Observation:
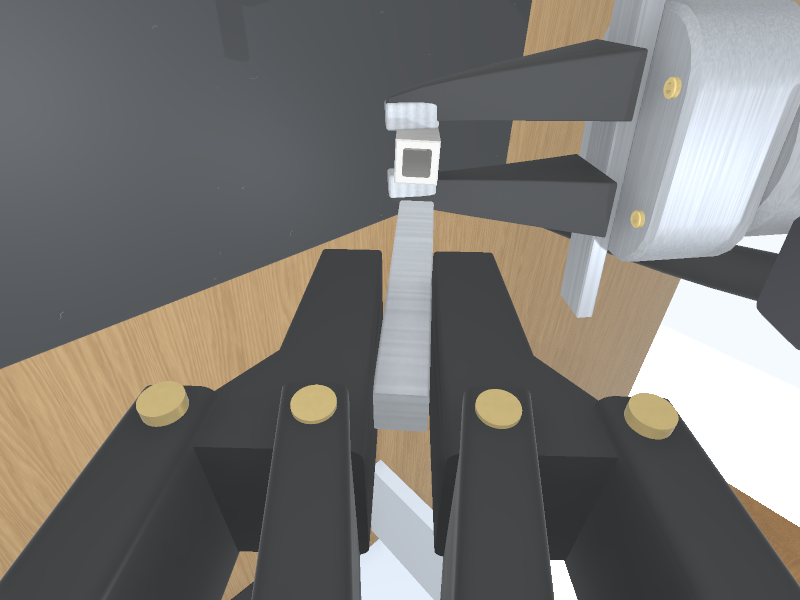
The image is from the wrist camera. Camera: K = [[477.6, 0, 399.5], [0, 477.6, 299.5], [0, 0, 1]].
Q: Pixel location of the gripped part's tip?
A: x=416, y=216

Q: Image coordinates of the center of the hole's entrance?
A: x=416, y=163

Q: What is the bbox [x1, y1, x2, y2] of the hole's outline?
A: [401, 147, 432, 178]

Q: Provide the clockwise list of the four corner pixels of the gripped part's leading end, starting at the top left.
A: x=399, y=200, x=433, y=201, x=432, y=231, x=399, y=230

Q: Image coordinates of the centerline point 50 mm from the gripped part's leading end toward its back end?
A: x=401, y=396

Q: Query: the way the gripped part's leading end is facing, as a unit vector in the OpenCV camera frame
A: [0.07, -0.62, 0.78]

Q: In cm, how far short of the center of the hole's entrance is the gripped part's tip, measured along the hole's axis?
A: 2.92 cm

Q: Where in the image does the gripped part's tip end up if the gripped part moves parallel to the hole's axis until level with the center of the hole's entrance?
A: x=415, y=173

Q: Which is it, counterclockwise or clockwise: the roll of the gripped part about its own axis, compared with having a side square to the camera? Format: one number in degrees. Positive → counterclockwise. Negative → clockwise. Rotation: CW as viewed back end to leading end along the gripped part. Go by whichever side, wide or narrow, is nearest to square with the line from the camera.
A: 2

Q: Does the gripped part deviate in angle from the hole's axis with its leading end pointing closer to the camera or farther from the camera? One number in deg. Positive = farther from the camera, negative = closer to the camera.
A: -6

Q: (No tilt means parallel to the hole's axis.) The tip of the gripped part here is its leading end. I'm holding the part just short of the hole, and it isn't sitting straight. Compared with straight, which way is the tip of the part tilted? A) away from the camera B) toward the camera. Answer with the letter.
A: B

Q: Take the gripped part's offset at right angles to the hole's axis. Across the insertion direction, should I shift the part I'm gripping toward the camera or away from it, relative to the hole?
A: I should shift it toward the camera.

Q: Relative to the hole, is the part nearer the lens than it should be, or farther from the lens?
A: Farther
